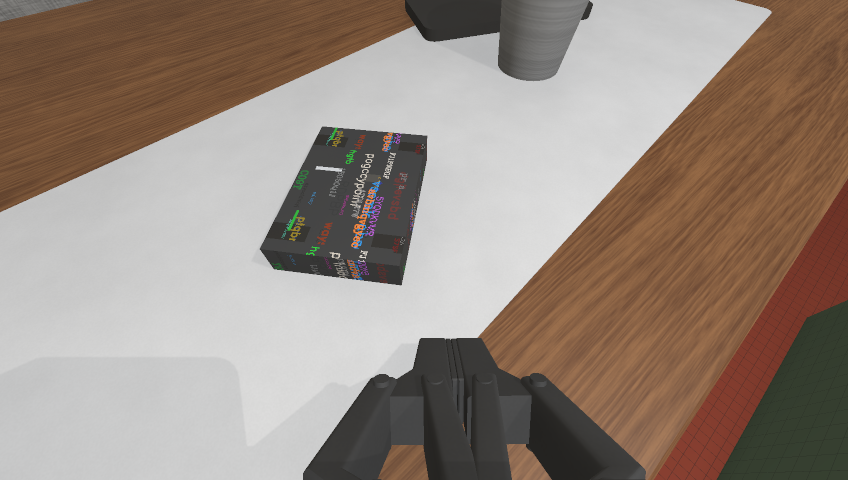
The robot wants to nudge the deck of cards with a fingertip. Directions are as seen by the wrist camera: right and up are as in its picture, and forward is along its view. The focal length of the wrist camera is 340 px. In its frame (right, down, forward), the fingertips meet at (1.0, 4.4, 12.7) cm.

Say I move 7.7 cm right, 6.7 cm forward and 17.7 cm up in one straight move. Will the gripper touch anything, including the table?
No
